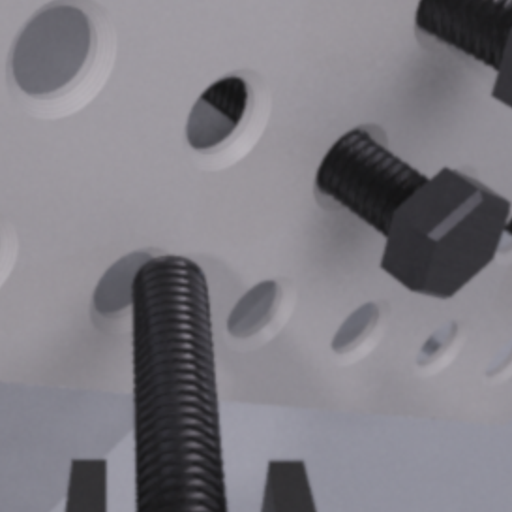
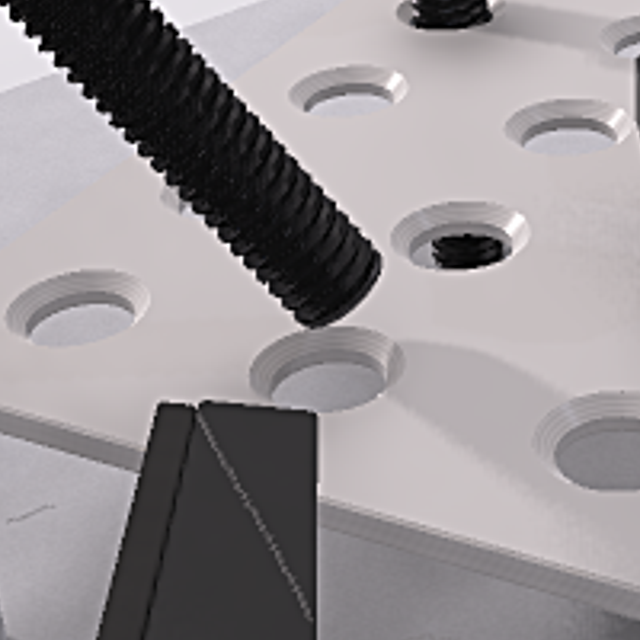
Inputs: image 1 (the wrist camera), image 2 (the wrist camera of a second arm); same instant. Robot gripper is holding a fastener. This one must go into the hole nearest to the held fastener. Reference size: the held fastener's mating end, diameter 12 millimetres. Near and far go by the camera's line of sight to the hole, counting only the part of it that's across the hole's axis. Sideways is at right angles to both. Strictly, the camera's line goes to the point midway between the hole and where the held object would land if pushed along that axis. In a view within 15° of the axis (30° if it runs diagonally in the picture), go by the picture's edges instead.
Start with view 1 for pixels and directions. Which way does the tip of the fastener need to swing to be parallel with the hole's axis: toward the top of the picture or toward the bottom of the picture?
down

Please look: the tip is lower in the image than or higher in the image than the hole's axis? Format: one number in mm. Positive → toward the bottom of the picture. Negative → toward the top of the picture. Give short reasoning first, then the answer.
Tip at (169, 283), hole at (133, 291)
Gap along the axis ≈ 6.3 mm
Pushed straight in, it lands at (147, 261)
Its miss has a component of 30.9 px toward the top of the picture
Scale that way ≈ 6.23 px/mm
Offset = 30.9 / 6.23 = 5.0 mm
Answer: -5.0

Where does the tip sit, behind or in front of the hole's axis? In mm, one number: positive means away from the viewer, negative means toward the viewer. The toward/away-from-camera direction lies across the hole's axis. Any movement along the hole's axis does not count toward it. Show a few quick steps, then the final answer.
View 1: tip at (169, 283), hole at (133, 291)
View 2: tip at (342, 291), hole at (326, 368)
Let g be the gap along the axis, d the offset away from view 1's camera, and s the offset downward in view 1
s ≈ -5.0 mm
In view 1 it looks 3.1 mm out along the axis: 0.77 g + 0.64 d + 0.01 s = 3.1
In view 2 it looks 8.0 mm out along the axis: 0.84 g - 0.46 d - 0.29 s = 8.0
Solving: g = 6.3 mm, d = -2.7 mm
Answer: -2.7

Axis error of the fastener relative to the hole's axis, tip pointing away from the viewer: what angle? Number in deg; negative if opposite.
21
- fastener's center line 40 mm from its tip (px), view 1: (179, 477)
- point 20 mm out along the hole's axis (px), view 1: (205, 364)
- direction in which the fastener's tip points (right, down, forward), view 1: [-0.01, -0.69, 0.73]
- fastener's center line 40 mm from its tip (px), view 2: (92, 20)
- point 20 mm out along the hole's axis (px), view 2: (306, 204)
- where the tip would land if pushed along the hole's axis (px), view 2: (348, 340)

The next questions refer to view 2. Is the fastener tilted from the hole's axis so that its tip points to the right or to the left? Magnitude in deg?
right, 33°

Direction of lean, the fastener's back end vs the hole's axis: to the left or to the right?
left
